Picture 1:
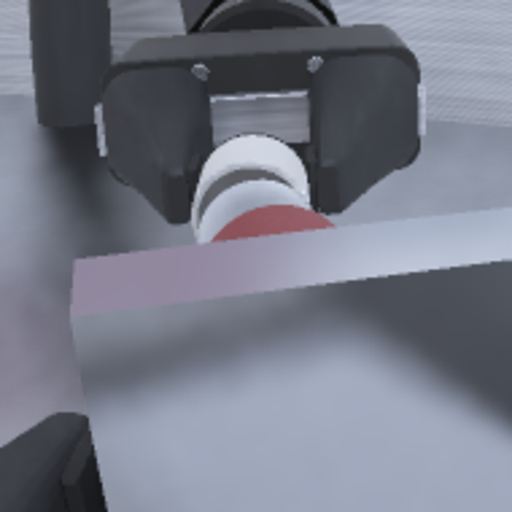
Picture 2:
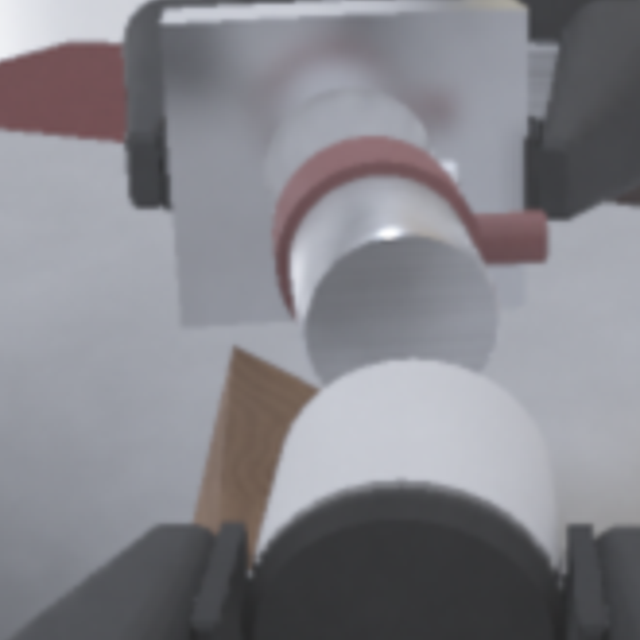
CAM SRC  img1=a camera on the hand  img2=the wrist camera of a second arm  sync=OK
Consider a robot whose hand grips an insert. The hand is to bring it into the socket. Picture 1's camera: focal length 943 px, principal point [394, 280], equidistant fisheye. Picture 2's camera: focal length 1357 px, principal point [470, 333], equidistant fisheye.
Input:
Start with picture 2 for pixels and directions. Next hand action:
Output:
Tilt the insert's tail end 10° right, pivoting on its tip. Shift the insert 0.003 m right and 0.005 m to the far side. Then slide it straight in.
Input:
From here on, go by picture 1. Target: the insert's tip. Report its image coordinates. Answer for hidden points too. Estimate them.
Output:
[257, 236]
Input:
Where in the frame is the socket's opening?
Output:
[250, 219]
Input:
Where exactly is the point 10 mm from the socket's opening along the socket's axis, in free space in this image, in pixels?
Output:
[249, 236]
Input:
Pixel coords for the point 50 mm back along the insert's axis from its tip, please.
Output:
[316, 368]
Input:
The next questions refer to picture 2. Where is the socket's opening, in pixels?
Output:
[415, 482]
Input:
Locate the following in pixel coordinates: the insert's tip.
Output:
[402, 327]
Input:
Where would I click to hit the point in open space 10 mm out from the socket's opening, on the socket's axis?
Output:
[419, 432]
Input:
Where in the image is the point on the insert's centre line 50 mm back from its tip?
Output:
[358, 194]
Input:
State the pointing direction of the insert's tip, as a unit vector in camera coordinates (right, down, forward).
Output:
[0.17, 0.37, -0.91]
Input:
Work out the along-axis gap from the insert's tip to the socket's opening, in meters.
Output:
0.024 m
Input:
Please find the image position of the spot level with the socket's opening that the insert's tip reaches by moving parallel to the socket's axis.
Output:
[389, 432]
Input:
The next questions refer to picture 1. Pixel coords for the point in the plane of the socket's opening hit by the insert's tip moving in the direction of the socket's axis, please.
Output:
[260, 195]
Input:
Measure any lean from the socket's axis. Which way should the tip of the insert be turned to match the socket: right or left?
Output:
Right
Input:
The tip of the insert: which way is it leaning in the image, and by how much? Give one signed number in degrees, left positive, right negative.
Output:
10°
